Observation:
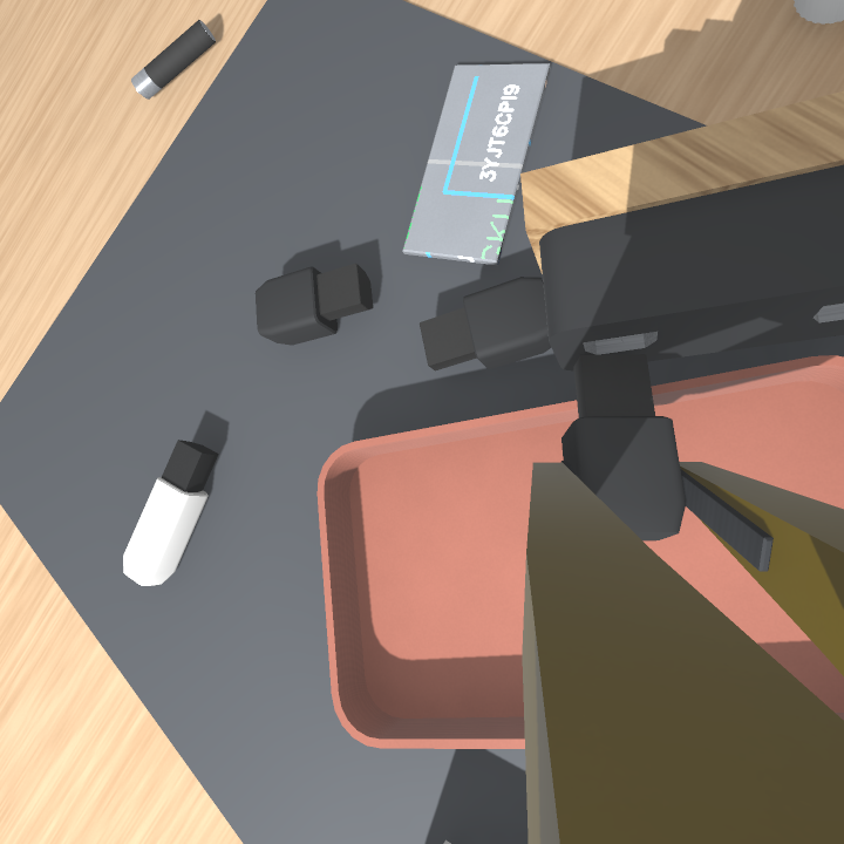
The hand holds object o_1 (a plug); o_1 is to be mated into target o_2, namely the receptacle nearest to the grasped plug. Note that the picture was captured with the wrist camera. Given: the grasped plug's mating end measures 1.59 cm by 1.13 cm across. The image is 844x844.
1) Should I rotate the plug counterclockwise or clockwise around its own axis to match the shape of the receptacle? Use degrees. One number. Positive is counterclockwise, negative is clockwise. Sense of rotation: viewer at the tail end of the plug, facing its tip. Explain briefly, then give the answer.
Across its tip, its midline runs from (574, 364) to (638, 364)
Matched to the receptacle, that would run from (573, 368) to (640, 359)
So it's rolled about 20° clockwise
Answer: 20
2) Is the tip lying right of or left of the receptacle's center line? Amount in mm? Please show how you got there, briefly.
Tip at (606, 364), receptacle at (620, 344)
Gap along the axis ≈ 3.3 mm
Pushed straight in, it lands at (604, 351)
Its miss has a component of 16.0 px left
Scale that way ≈ 4.28 px/mm
Offset = 16.0 / 4.28 = 3.7 mm
Answer: 3.7 mm left
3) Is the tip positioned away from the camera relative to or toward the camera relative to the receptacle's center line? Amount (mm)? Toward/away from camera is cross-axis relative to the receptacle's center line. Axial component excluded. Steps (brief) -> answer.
Tip at (606, 364), receptacle at (620, 344)
Gap along the axis ≈ 3.3 mm
Pushed straight in, it lands at (604, 351)
Its miss has a component of 4.5 px away from the camera
Scale that way ≈ 1.15 px/mm
Offset = 4.5 / 1.15 = 3.9 mm
Answer: 3.9 mm away
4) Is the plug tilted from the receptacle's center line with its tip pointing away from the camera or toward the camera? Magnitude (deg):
9° away
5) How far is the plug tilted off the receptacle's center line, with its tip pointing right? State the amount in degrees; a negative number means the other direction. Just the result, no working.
0
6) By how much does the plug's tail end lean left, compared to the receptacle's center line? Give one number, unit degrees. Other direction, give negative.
0
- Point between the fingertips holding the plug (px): (614, 472)
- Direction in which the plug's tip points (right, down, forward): [0.00, -0.94, 0.34]
